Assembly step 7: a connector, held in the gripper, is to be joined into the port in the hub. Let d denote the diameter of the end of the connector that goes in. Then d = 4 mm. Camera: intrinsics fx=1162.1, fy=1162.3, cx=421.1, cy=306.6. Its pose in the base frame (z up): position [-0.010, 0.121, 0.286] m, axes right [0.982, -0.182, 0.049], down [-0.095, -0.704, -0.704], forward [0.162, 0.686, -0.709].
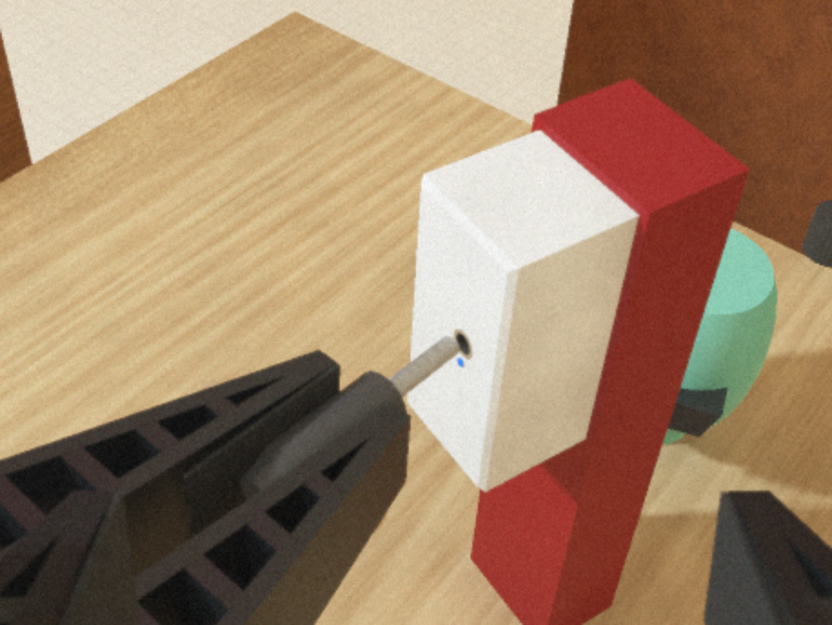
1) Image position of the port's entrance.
(463, 344)

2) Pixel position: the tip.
(453, 343)

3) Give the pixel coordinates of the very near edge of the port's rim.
(468, 341)

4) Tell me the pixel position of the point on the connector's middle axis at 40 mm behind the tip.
(287, 471)

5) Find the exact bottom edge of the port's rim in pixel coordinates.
(468, 354)

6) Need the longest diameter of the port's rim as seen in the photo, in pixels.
24 px

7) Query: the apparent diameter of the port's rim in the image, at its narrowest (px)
10 px

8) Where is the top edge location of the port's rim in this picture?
(458, 333)

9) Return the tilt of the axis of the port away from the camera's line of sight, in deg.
64°

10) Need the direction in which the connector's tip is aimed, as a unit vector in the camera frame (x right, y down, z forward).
[0.67, -0.49, 0.56]

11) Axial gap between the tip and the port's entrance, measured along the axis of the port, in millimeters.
8.1 mm

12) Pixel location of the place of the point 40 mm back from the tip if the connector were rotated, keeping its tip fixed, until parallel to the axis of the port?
(251, 436)

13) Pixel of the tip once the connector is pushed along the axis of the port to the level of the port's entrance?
(490, 326)

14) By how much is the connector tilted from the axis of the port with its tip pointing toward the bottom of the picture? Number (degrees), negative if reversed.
-11

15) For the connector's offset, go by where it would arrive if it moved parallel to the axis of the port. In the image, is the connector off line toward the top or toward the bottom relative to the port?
Toward the top

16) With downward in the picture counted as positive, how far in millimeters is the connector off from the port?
-0.8 mm

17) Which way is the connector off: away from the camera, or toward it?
toward

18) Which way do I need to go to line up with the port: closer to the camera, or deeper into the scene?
Deeper into the scene.

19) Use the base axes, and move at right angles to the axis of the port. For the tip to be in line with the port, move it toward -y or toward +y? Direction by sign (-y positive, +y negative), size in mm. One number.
-6.5

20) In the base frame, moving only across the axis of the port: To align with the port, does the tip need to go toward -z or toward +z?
-z

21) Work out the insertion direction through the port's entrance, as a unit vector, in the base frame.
[0.92, 0.39, 0.00]

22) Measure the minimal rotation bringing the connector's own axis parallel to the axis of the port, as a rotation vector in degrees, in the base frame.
[1, -1, -14]

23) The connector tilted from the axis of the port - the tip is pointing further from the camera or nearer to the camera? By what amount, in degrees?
further, 10°

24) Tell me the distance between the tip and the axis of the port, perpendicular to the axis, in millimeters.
13.1 mm
